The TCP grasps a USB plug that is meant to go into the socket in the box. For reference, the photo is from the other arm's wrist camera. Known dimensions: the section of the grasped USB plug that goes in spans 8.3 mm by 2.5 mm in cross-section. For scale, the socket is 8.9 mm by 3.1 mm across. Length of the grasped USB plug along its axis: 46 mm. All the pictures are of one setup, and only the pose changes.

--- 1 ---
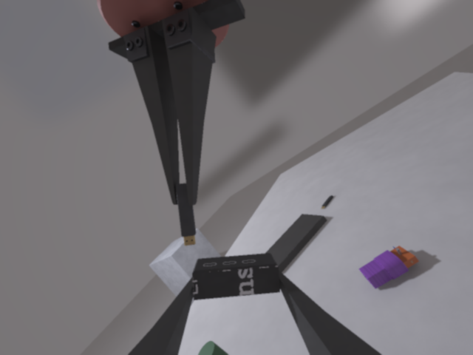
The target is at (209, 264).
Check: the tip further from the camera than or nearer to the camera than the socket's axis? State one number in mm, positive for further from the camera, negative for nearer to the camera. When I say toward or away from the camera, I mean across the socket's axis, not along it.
0

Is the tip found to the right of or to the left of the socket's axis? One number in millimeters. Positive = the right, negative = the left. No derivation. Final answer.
-14

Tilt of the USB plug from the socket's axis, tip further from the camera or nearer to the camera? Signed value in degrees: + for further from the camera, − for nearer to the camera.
-2
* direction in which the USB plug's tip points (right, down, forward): [0.12, 0.99, -0.03]

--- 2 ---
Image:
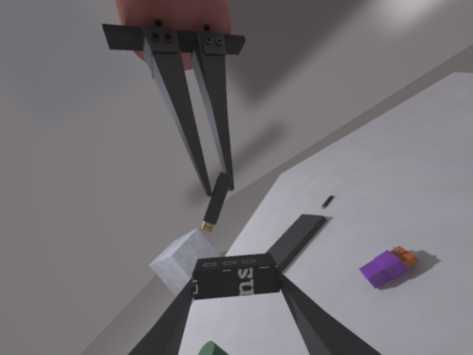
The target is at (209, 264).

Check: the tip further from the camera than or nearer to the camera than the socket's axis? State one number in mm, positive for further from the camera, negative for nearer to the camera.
1

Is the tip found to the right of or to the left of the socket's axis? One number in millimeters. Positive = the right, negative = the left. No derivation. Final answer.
-1

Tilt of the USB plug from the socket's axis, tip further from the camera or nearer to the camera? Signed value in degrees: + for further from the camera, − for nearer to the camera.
9
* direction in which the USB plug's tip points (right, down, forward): [-0.33, 0.94, 0.09]

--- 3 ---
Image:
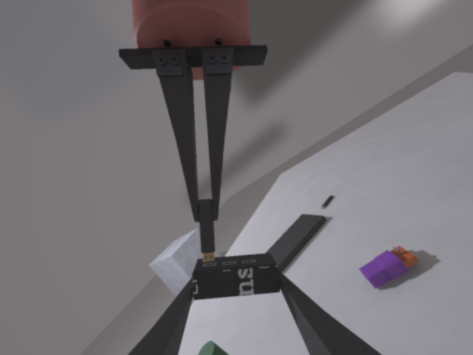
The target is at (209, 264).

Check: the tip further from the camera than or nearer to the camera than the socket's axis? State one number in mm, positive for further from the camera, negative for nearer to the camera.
-3

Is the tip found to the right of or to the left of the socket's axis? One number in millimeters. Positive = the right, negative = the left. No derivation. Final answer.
-1

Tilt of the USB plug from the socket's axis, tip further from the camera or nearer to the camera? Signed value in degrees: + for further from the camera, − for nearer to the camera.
0
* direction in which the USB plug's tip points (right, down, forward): [0.06, 1.00, 0.00]

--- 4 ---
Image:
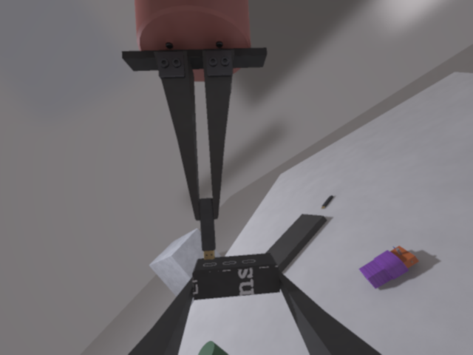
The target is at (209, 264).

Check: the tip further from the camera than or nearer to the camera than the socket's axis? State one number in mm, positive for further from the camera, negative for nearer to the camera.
0

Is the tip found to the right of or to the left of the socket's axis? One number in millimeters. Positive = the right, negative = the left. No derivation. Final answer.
0

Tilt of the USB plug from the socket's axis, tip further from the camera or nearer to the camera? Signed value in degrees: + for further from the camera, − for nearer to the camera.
0
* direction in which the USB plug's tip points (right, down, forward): [0.06, 1.00, 0.00]

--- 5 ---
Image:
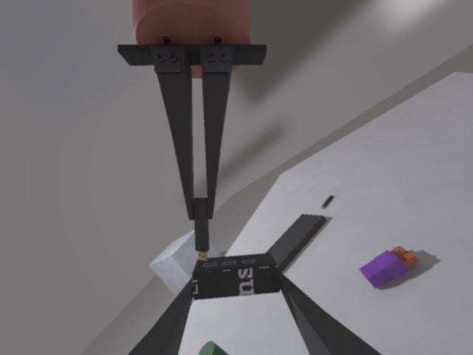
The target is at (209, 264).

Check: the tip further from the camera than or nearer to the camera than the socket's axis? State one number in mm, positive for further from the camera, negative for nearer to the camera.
-2

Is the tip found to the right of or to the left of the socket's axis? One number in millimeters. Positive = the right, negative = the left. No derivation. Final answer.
-5
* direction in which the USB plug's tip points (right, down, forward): [0.03, 1.00, 0.00]

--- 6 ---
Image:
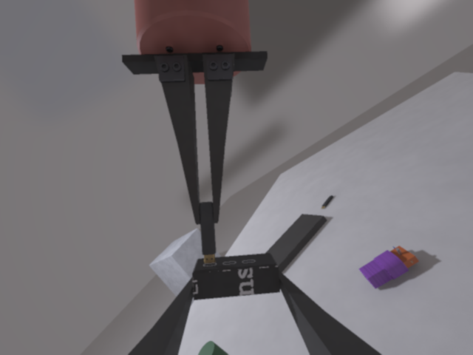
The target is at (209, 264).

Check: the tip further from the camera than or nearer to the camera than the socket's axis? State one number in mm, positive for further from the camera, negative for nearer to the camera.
0

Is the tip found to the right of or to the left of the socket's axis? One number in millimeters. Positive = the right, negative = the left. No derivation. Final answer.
0

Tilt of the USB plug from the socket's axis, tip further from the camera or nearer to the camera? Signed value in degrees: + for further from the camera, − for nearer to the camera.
0
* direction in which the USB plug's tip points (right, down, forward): [0.06, 1.00, 0.00]
